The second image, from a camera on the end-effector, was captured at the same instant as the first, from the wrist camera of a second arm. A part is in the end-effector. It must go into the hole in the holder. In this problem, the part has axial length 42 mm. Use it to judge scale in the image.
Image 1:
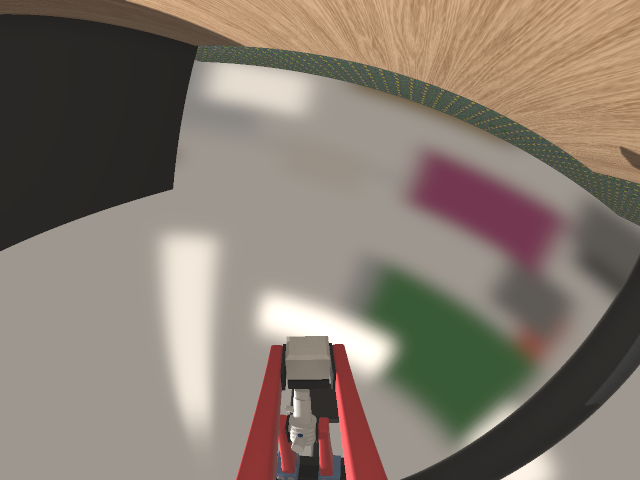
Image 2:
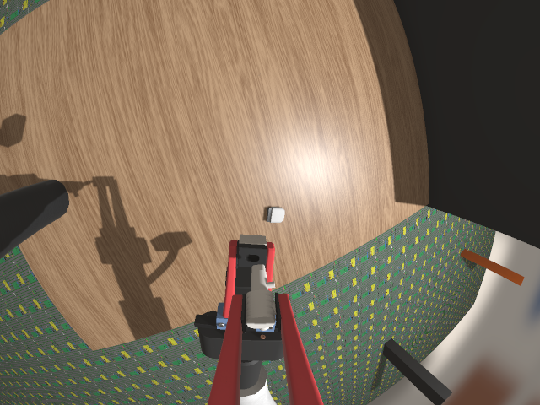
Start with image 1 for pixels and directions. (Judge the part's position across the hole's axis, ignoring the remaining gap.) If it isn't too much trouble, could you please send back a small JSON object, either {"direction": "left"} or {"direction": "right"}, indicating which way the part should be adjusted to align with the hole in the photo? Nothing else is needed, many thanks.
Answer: {"direction": "right"}
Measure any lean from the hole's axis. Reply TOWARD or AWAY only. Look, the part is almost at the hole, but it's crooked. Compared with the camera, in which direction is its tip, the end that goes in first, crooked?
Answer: AWAY
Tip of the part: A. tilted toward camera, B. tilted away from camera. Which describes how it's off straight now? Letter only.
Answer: B
